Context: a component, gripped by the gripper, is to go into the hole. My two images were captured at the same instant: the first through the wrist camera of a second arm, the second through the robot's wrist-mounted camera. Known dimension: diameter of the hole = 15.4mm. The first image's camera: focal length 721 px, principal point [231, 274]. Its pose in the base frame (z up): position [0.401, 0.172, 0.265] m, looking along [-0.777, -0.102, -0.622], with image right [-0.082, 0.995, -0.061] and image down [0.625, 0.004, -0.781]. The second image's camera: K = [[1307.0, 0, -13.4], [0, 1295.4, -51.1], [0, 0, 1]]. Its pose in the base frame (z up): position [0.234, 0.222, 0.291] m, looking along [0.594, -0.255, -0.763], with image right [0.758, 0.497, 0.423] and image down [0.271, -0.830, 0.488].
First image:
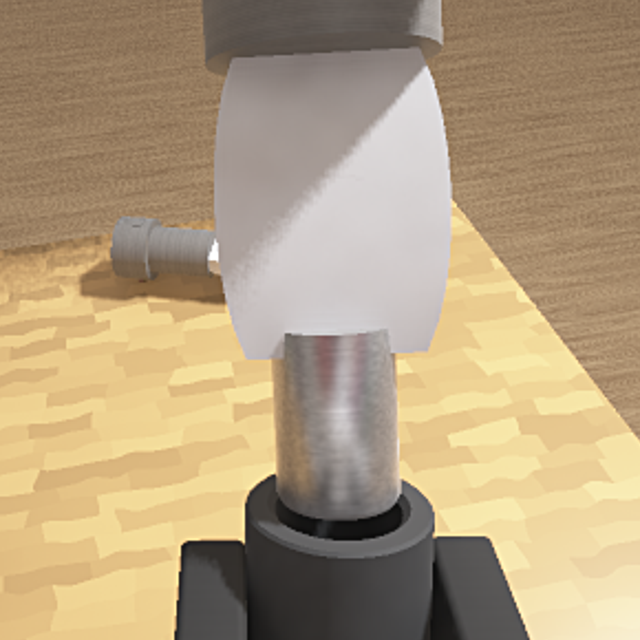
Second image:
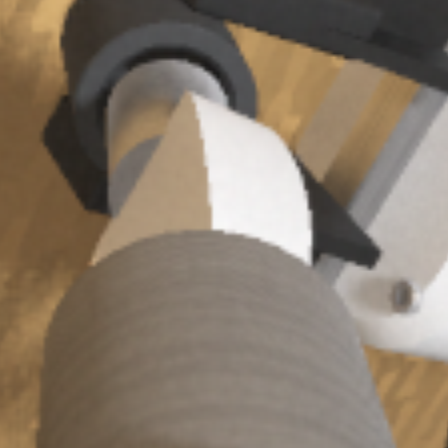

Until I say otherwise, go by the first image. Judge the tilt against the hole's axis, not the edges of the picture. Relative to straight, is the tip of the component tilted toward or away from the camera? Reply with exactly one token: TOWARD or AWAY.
TOWARD
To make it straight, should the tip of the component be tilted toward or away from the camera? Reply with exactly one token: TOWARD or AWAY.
AWAY
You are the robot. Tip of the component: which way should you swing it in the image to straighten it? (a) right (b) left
b
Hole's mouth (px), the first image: [338, 502]
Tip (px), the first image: [338, 494]
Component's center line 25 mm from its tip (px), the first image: [330, 289]
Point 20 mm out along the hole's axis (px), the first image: [340, 342]
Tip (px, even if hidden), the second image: [167, 113]
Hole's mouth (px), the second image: [166, 109]
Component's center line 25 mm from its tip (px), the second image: [180, 214]
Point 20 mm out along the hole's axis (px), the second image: [192, 187]
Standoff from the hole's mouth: 1.0 mm
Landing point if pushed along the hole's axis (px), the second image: [166, 109]
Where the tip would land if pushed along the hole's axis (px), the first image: [338, 502]
